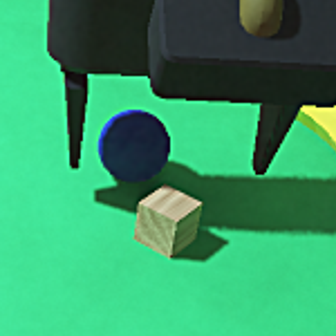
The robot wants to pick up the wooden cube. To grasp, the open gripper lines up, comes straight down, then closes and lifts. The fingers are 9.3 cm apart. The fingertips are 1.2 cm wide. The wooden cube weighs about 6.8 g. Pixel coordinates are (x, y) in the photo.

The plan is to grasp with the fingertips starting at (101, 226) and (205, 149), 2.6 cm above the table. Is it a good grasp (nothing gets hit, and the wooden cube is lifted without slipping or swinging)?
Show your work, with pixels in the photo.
Way in: clear.
Between the pads: nothing. They close 0.4 cm short of it.
Answer: No.
